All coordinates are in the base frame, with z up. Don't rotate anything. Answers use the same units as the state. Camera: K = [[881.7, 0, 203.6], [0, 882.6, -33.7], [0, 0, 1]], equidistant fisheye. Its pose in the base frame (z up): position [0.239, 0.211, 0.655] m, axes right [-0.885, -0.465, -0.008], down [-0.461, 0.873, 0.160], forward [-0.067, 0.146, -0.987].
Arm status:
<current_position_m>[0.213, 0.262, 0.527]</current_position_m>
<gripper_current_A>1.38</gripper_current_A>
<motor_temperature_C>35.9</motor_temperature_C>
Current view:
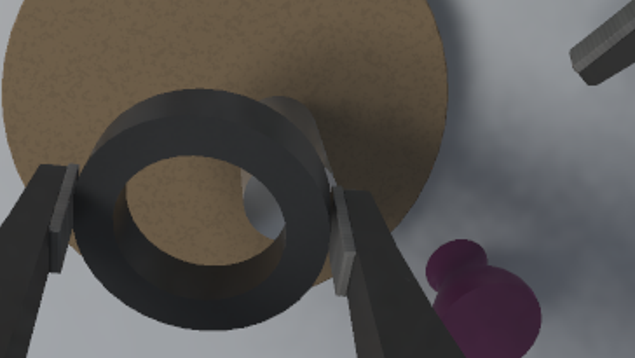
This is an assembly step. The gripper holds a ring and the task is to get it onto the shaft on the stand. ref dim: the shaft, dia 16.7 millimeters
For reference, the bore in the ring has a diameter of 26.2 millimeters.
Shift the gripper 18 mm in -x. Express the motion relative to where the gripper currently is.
[-0.018, 0.000, 0.000]
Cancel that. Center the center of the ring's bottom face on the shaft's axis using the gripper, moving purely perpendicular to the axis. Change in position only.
[-0.016, -0.002, 0.000]
